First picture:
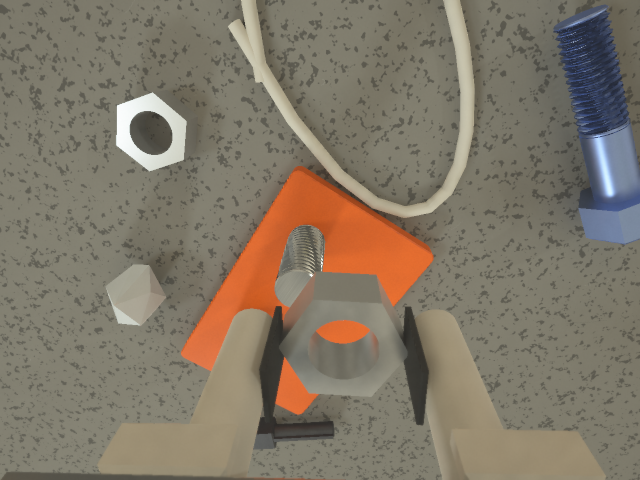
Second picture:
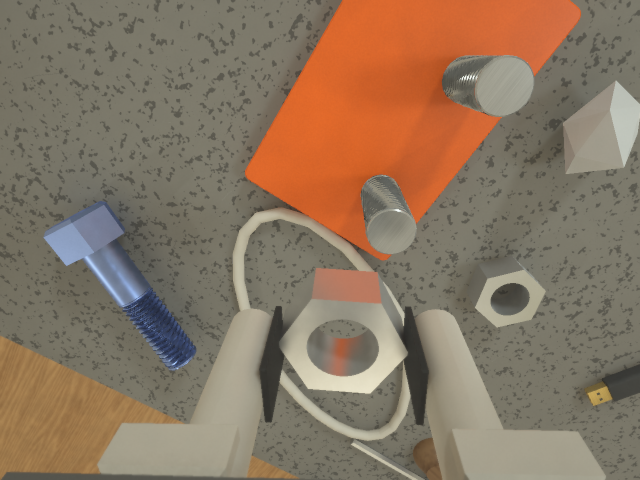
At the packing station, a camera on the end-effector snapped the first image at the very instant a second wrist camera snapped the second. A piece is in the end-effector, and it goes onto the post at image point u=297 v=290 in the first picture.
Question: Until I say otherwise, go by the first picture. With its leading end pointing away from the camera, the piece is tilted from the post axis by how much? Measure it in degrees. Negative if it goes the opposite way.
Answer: +1.6
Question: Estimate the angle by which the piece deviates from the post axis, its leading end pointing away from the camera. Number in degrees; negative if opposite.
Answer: +1.6
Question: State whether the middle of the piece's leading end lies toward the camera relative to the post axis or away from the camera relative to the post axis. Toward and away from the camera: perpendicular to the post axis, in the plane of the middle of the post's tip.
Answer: toward
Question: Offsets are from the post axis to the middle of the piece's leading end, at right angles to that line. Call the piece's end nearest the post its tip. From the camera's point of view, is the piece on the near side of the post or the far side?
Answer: The near side.
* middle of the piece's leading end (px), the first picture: (342, 317)
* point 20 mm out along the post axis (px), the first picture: (291, 318)
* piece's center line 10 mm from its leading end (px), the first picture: (343, 335)
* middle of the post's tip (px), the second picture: (391, 232)
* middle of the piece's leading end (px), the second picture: (343, 313)
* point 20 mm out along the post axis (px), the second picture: (398, 255)
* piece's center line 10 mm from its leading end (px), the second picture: (342, 333)
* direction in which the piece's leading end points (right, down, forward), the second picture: [0.06, -0.43, 0.90]
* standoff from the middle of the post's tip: 36.6 mm
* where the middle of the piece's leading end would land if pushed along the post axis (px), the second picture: (342, 261)
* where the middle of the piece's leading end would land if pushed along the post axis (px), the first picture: (342, 264)
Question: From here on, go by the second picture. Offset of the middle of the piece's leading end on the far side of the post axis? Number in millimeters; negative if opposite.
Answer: +9.4
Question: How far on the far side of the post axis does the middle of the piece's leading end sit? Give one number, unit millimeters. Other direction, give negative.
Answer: +9.4
